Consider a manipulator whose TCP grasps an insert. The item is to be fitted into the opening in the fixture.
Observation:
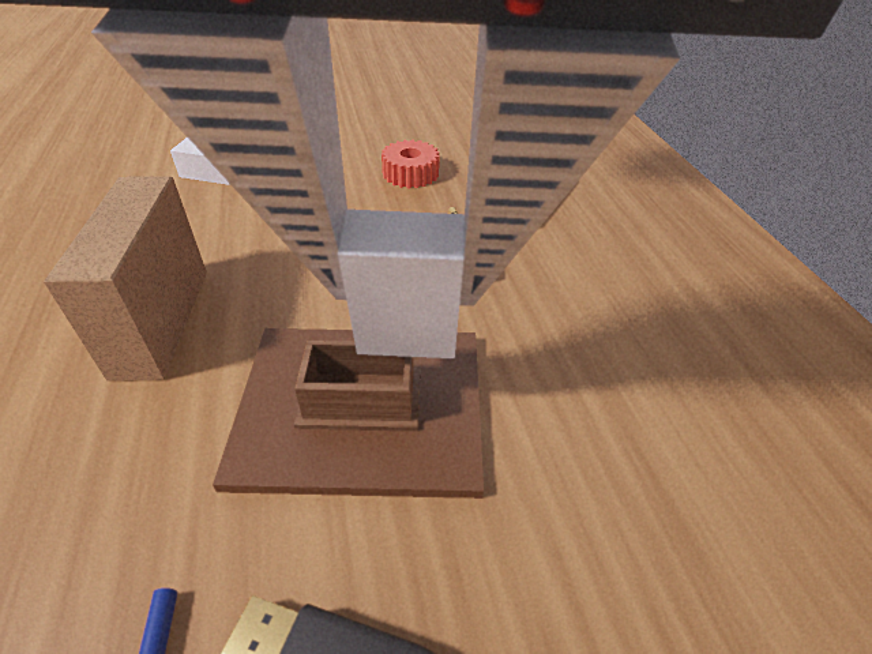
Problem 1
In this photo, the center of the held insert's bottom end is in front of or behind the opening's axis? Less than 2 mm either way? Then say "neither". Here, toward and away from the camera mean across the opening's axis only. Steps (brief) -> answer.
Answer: Tip at [407, 335], opening at [356, 364]
Gap along the axis ≈ 6.7 mm
Pushed straight in, it lands at [408, 352]
Its miss has a component of 7.6 px away from the viewer
Scale that way ≈ 2.68 px/mm
Offset = 7.6 / 2.68 = 2.8 mm
Answer: Behind
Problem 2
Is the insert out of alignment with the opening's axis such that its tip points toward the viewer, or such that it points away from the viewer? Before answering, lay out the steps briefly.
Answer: If it were straight, the insert would be seen about 44° from end-on
It's seen about 34° from end-on
Its top leans 44 - 34 = 10° toward the viewer, so its tip points away from the viewer
Answer: Away
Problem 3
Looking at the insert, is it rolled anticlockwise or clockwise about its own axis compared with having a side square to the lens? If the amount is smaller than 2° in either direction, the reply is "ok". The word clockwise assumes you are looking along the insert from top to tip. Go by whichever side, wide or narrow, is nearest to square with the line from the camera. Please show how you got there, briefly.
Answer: Across its tip, its midline runs from [360, 333] to [455, 337]
Square to the camera, that would run from [359, 337] to [454, 333]
So it's rolled about 6° clockwise
Answer: Clockwise
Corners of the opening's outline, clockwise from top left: [312, 344], [405, 346], [403, 384], [303, 382]
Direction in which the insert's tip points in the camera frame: [-0.02, 0.57, 0.82]
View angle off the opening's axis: 42°
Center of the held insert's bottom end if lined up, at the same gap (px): [354, 347]
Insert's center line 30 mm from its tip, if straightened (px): [405, 245]
